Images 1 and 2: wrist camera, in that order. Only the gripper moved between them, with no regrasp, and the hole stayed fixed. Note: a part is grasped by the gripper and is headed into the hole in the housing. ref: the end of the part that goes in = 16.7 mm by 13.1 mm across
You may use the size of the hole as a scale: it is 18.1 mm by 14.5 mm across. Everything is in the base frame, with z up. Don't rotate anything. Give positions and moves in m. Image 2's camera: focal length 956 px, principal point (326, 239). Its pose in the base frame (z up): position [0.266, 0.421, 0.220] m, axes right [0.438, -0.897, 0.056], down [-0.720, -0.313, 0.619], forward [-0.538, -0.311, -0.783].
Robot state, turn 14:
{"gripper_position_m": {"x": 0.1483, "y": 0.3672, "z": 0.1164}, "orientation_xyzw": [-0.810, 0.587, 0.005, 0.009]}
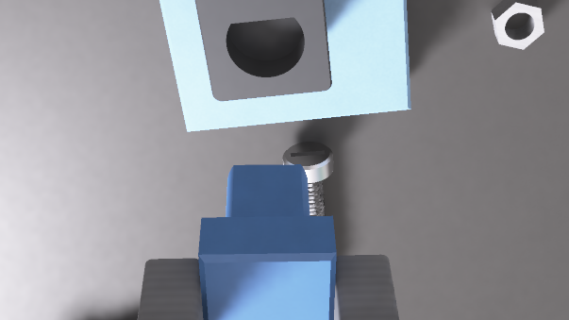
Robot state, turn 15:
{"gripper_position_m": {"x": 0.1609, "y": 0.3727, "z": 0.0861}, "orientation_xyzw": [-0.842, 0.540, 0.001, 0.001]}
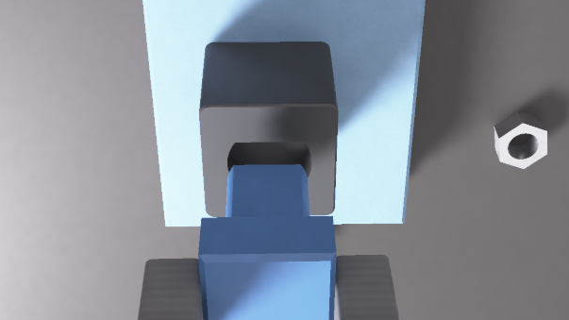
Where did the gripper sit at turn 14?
{"x": 0.1483, "y": 0.3672, "z": 0.1164}

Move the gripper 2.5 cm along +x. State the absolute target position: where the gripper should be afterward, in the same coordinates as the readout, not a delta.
{"x": 0.1859, "y": 0.3727, "z": 0.0861}

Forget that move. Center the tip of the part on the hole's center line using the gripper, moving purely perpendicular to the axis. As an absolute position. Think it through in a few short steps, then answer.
Now at {"x": 0.1609, "y": 0.3727, "z": 0.0861}
Move by {"x": 0.0001, "y": -0.0005, "z": 0.0000}
x: 0.1609 + 0.0001 = 0.1610
y: 0.3727 - 0.0005 = 0.3722
z: 0.0861 + 0.0000 = 0.0861
Answer: {"x": 0.1610, "y": 0.3722, "z": 0.0861}
